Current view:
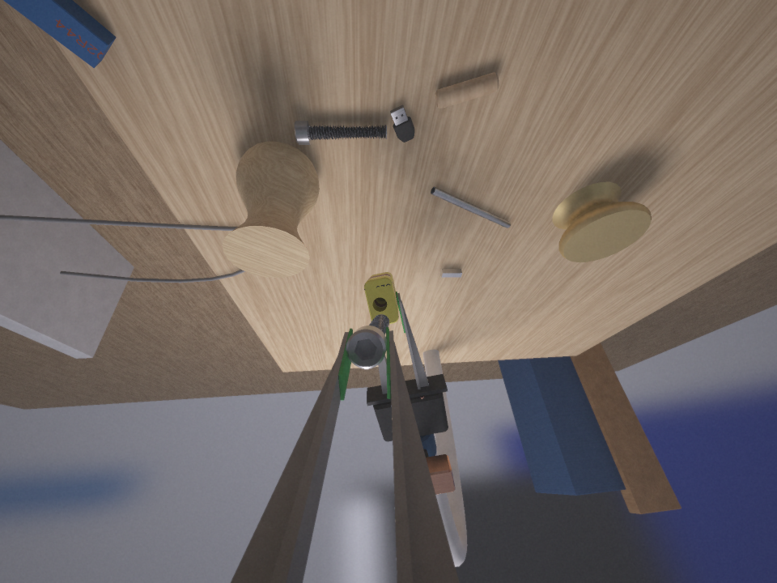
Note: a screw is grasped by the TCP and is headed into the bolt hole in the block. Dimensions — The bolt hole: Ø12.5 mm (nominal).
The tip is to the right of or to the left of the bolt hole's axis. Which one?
right
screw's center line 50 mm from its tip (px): (373, 336)

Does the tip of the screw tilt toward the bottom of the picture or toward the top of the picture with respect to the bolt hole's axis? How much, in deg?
down, 6°

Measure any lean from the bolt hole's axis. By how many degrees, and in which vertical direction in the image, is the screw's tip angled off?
6° down
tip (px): (381, 322)
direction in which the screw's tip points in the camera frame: [0.07, -0.06, 1.00]
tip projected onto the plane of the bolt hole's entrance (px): (384, 309)

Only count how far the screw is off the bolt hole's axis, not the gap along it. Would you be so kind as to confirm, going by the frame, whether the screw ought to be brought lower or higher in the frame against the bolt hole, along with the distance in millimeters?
Higher, 4 mm
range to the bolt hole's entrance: 25.8 cm
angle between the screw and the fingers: 16°
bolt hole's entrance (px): (379, 304)

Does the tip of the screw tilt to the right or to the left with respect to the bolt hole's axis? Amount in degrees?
right, 2°
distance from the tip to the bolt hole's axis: 5 mm
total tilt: 6°
